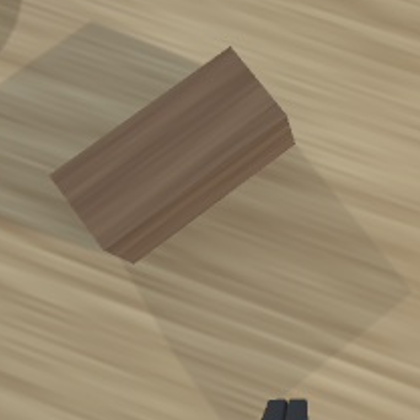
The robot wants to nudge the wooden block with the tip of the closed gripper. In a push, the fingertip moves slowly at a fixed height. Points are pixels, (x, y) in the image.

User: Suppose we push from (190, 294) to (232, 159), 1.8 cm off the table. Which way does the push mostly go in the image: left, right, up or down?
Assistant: up

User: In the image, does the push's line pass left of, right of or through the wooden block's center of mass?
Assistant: Right of it

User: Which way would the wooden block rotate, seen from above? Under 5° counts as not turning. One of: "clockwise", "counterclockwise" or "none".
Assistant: counterclockwise
